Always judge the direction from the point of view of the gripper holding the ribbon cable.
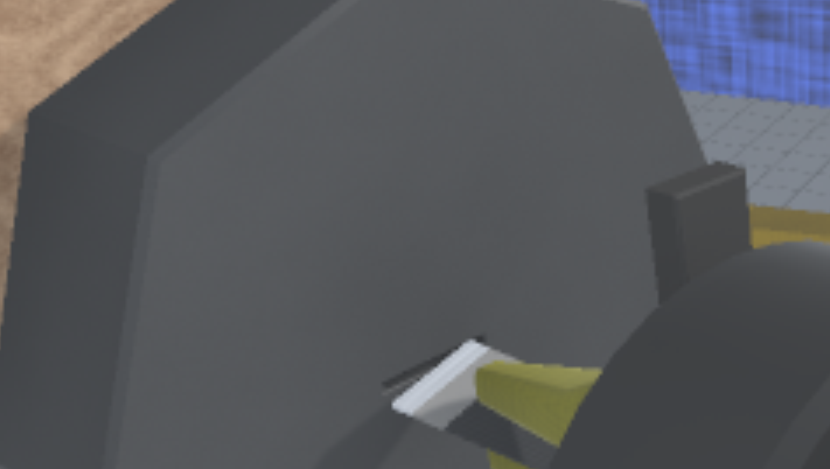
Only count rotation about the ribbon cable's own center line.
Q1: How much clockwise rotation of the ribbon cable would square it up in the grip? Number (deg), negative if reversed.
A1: +7
